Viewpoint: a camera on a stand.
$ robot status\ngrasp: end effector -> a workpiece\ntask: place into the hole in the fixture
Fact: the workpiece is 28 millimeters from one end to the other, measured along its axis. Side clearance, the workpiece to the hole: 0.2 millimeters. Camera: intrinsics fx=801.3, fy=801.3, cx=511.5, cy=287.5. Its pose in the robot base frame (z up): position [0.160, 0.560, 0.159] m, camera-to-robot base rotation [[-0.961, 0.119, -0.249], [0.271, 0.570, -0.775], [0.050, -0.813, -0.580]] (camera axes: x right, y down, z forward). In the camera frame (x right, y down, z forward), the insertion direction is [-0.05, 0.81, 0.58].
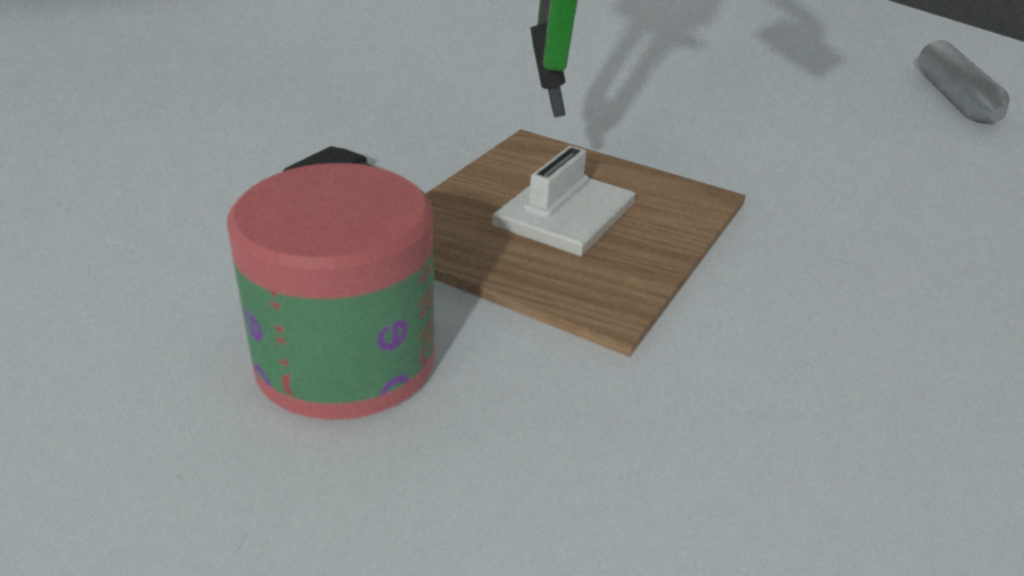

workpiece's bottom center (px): (557, 108)
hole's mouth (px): (559, 162)
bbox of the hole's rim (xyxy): [536, 147, 581, 177]
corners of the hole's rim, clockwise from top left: (536, 174), (571, 147), (581, 150), (547, 177)
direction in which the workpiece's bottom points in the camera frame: [0.22, 0.88, 0.42]
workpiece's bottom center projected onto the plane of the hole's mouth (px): (553, 159)
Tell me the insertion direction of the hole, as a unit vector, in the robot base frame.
[0.00, 0.00, -1.00]
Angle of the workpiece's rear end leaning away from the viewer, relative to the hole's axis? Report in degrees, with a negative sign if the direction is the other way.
9
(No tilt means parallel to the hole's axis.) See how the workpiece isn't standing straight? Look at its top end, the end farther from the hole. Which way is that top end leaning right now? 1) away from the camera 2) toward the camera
1
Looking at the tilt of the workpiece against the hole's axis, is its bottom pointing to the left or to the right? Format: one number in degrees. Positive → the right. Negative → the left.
16
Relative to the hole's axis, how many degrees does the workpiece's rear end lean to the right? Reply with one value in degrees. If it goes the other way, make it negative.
-16
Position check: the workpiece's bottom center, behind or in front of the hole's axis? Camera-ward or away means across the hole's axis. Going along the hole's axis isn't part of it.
behind
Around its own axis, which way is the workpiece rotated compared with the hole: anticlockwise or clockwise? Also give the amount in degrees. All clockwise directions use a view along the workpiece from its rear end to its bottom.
32 degrees anticlockwise
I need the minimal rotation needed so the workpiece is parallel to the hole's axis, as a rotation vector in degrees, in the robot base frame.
[-14, -12, 0]
